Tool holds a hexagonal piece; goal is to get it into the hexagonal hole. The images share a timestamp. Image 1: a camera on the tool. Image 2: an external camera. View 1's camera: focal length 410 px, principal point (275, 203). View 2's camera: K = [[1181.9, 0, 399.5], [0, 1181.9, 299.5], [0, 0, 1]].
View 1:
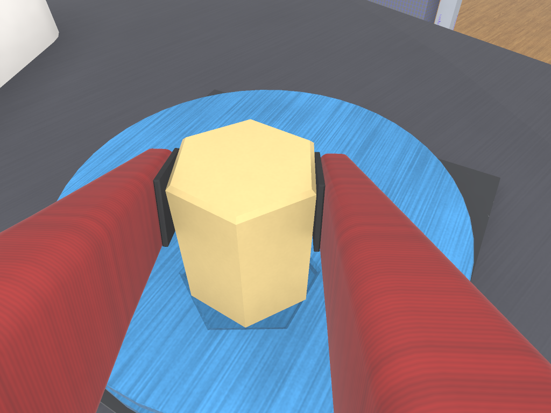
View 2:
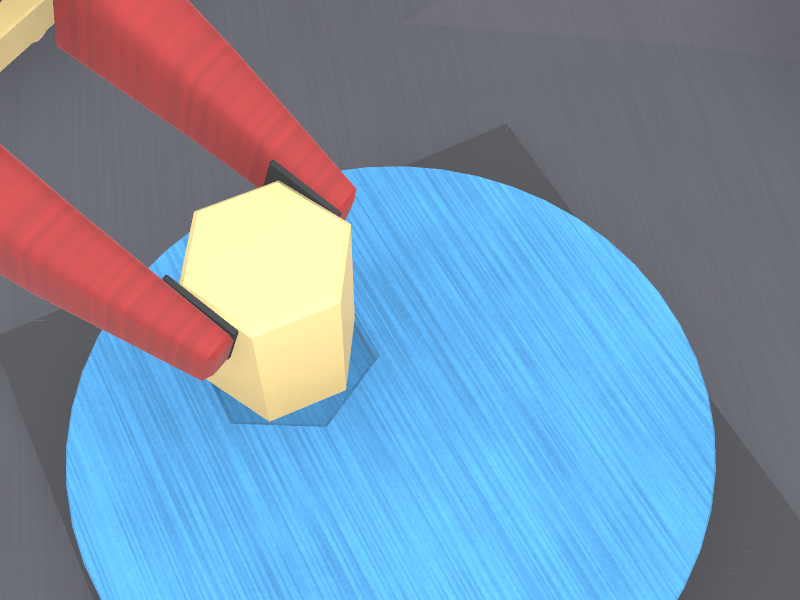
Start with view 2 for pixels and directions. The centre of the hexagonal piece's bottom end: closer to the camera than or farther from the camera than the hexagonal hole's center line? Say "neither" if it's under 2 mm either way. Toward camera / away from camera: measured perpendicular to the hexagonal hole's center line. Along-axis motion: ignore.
neither
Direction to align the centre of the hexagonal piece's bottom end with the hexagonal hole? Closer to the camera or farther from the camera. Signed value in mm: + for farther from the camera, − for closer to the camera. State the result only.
-0.4
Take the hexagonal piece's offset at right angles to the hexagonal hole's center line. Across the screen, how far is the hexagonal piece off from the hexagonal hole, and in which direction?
1.1 mm to the left
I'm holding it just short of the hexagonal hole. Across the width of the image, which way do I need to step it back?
To the right.
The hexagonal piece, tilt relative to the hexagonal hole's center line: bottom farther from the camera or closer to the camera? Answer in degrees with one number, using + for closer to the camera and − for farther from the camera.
-3
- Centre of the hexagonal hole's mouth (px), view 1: (249, 271)
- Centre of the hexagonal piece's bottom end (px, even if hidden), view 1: (251, 272)
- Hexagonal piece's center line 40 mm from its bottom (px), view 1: (244, 167)
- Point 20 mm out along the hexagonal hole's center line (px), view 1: (244, 228)
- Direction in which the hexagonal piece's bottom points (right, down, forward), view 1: [0.00, 0.72, 0.70]
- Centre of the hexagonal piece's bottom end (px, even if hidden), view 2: (281, 349)
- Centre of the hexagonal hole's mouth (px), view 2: (286, 352)
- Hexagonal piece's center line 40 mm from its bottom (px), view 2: (266, 258)
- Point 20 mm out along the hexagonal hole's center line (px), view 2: (277, 306)
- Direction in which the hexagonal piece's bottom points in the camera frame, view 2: [-0.01, 0.49, 0.87]
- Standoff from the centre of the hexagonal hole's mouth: 1.0 mm
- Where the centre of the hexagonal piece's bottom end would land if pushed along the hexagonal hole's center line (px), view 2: (281, 351)
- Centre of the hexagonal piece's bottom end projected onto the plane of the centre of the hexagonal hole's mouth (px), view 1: (251, 274)
